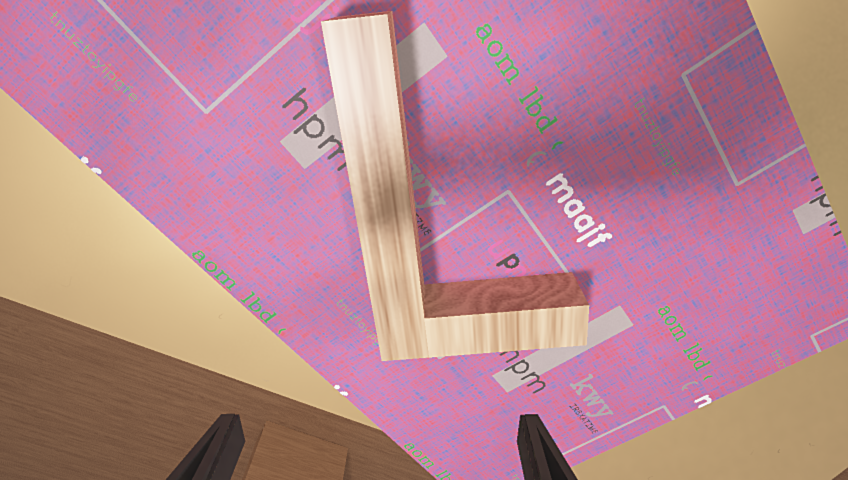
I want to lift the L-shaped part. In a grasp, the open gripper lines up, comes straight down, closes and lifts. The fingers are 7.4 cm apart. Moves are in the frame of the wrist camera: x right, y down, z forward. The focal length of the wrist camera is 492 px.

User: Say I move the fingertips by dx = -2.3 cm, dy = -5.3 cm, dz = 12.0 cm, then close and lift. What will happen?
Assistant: It's held firmly, and lifts cleanly.

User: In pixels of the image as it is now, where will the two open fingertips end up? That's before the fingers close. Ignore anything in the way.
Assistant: (284, 235) and (428, 235)
